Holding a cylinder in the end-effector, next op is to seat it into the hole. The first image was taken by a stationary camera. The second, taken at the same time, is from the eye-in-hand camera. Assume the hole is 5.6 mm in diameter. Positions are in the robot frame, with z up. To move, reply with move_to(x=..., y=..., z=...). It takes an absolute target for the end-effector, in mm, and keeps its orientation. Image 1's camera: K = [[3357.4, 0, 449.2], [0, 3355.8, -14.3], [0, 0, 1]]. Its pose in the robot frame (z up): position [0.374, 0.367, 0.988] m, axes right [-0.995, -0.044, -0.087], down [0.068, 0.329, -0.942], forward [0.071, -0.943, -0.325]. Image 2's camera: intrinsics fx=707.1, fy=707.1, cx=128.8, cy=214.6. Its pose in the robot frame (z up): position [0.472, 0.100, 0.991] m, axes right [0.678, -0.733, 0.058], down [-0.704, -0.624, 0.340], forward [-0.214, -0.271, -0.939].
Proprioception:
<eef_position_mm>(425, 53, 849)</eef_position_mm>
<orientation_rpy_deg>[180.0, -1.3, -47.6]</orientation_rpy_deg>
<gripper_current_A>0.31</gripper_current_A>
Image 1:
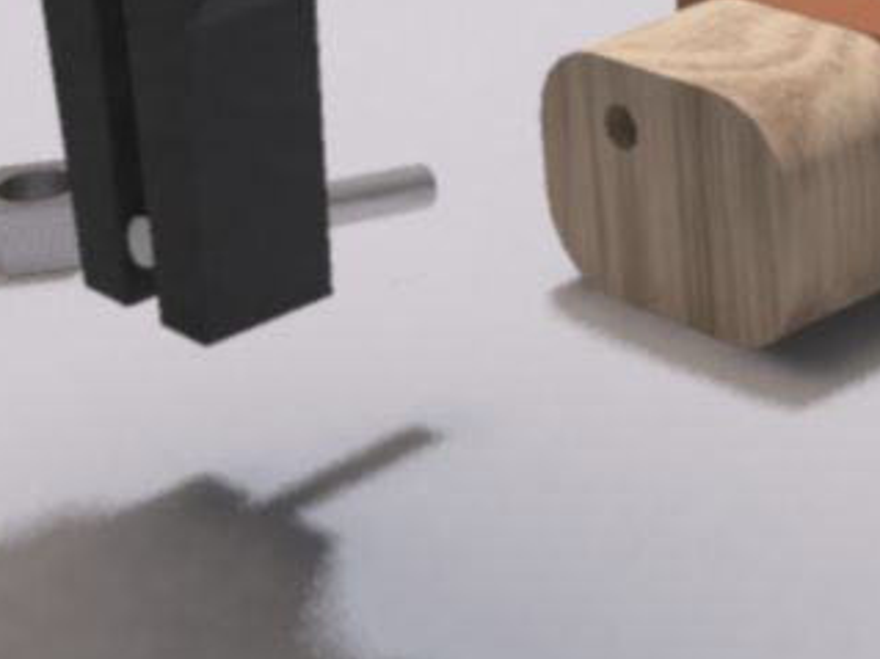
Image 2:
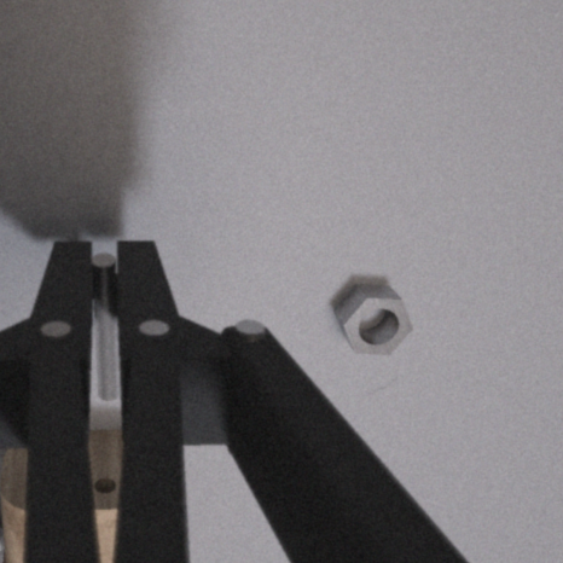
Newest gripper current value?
0.31 A
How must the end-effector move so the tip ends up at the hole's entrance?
move_to(x=404, y=35, z=847)
